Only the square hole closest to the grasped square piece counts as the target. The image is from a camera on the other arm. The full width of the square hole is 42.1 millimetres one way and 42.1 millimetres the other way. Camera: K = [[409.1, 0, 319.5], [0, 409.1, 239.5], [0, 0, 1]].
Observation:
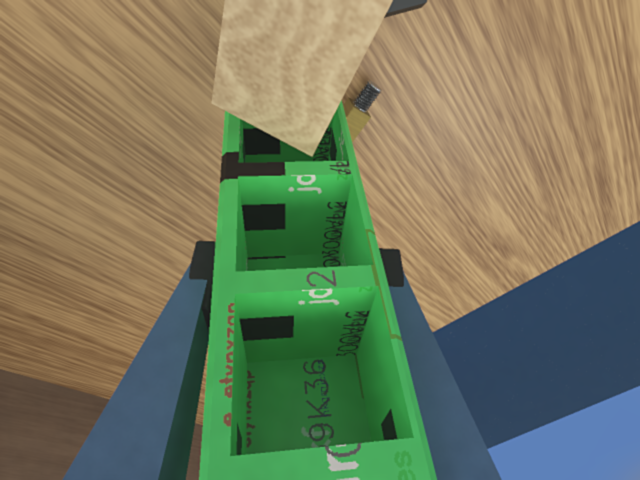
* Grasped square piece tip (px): (283, 95)
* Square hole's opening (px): (291, 128)
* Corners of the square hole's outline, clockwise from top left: (240, 100), (335, 100), (349, 160), (238, 162)
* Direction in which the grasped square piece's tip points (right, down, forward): [-0.32, 0.41, 0.86]
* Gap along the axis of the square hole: 11.1 mm
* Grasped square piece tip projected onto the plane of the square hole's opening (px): (283, 119)
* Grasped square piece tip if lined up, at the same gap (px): (291, 104)
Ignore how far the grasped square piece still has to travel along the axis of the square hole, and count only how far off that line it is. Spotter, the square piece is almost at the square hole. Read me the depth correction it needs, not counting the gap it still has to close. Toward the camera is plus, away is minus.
+6.1 mm
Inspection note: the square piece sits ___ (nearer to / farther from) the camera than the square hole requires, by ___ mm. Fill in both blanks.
Farther from, 6.1 mm
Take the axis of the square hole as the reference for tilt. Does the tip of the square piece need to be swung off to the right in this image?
Yes.
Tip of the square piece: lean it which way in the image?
Right
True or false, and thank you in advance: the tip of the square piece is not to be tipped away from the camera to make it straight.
True
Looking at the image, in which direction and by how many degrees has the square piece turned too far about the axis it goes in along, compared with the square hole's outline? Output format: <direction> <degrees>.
clockwise 24
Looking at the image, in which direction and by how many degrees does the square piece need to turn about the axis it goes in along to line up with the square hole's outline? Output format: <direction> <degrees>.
counterclockwise 24
